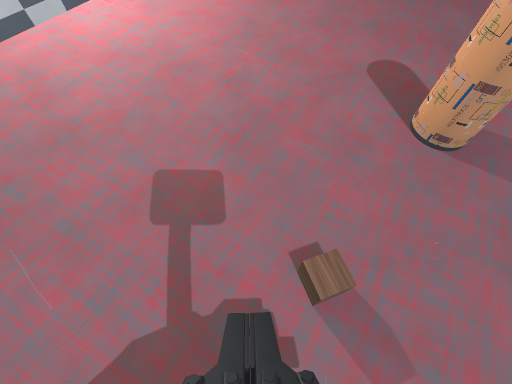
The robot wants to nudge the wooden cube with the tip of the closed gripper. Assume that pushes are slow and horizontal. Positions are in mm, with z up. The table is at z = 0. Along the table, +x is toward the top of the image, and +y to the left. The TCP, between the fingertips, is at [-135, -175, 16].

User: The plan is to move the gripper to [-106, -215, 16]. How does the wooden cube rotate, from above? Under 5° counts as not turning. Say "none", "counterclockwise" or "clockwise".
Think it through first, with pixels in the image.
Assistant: The push goes from [249, 320] to [314, 270].
In the image, it goes mostly right.
The center of mass is at [324, 277].
The push's line passes above the center of mass.
Pushing right, above the center of mass, turns it clockwise.
Answer: clockwise

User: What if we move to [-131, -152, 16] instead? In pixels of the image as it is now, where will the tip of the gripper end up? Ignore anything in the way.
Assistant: [210, 313]

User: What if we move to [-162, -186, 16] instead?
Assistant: [270, 378]
